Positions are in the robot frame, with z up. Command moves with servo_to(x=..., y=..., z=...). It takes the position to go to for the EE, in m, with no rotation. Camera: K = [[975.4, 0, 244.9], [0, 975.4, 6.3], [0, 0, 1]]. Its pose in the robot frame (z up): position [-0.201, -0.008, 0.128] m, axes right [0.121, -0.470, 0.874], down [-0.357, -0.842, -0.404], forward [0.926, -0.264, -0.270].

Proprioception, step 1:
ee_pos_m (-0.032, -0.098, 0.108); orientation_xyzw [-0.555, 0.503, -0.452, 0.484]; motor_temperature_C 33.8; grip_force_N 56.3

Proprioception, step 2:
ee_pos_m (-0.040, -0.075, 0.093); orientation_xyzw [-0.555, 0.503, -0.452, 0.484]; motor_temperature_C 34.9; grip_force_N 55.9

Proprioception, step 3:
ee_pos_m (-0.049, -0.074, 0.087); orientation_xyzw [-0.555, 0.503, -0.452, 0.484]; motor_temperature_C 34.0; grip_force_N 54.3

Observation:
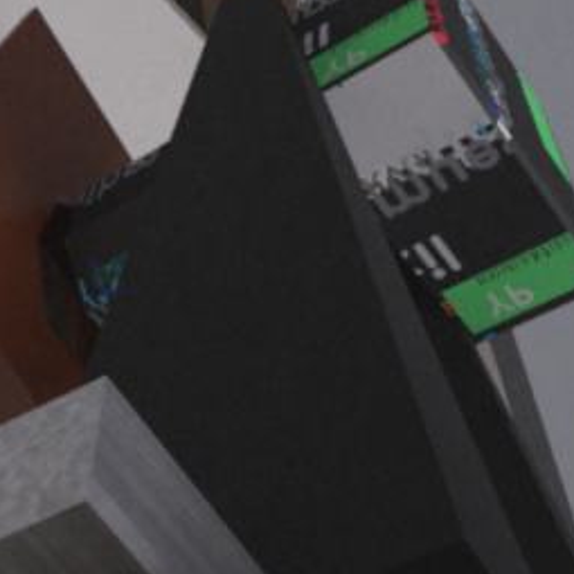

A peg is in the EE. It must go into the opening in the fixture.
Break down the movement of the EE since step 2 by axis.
(-0.009, 0.001, -0.006)
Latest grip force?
54.3 N
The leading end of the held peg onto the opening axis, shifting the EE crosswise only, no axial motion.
servo_to(x=-0.051, y=-0.074, z=0.087)
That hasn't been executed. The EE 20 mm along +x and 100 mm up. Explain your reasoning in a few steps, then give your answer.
Now at (-0.049, -0.074, 0.087)
Move by (0.020, 0.000, 0.100)
x: -0.049 + 0.020 = -0.029
y: -0.074 + 0.000 = -0.074
z: 0.087 + 0.100 = 0.187
Final answer: servo_to(x=-0.029, y=-0.074, z=0.187)
